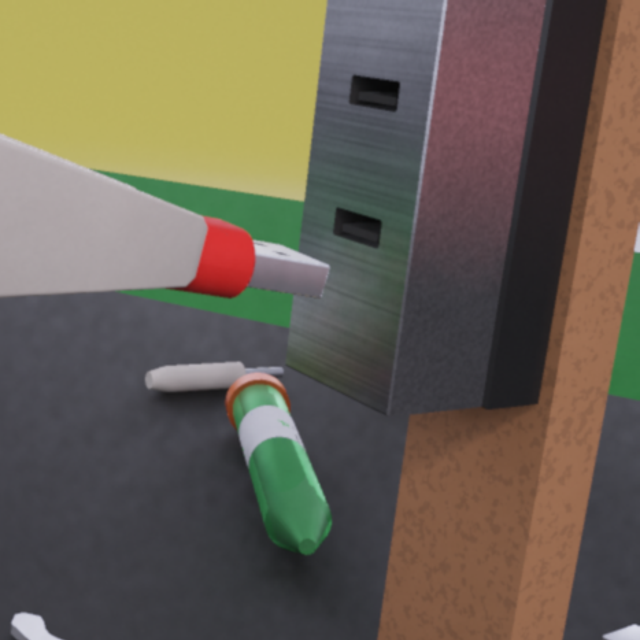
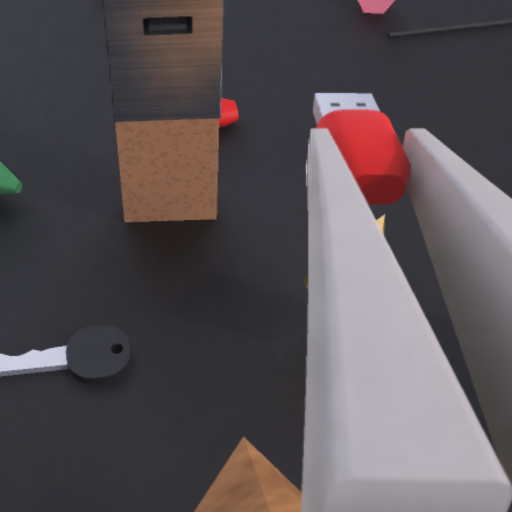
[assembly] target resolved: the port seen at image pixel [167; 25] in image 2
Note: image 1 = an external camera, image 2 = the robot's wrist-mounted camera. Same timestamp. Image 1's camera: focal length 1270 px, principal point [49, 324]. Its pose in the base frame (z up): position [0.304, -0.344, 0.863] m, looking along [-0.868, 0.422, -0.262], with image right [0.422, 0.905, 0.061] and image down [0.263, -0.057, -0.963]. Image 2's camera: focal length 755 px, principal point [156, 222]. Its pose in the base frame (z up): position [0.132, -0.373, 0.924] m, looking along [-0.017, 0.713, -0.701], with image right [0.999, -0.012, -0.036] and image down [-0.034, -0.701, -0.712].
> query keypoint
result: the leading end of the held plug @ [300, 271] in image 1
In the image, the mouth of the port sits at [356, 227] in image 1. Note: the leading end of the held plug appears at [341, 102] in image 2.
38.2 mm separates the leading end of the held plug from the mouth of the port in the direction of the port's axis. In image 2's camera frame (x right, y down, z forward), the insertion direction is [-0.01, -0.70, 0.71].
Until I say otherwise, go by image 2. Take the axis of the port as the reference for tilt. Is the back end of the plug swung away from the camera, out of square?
No
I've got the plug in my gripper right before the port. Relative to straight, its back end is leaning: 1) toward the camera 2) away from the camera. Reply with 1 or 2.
1
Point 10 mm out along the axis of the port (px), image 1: [309, 229]
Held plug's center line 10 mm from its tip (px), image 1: [238, 260]
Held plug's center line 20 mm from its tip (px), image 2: [360, 148]
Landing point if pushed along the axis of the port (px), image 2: [313, 12]
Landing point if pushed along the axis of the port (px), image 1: [515, 261]
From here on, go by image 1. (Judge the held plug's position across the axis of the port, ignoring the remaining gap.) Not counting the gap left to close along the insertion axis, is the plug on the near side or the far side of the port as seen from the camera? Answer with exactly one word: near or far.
near
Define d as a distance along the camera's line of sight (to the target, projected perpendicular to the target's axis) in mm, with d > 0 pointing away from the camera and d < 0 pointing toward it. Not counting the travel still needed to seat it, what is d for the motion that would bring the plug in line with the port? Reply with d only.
35.7
